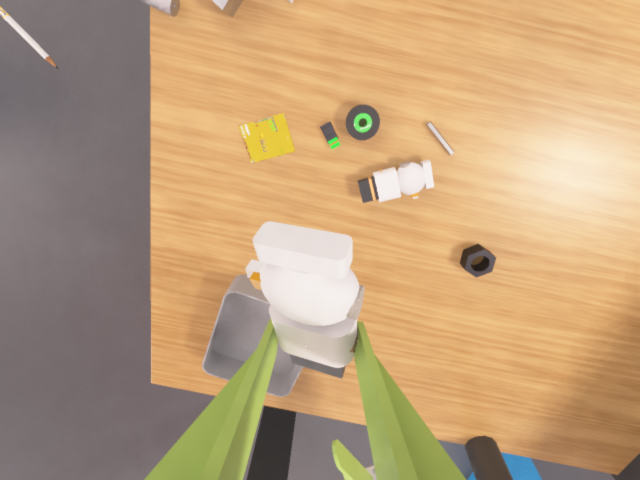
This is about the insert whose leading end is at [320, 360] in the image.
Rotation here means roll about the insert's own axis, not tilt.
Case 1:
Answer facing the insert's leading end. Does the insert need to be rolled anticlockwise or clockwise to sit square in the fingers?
clockwise

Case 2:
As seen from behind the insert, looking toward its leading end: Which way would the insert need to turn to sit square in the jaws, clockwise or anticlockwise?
anticlockwise
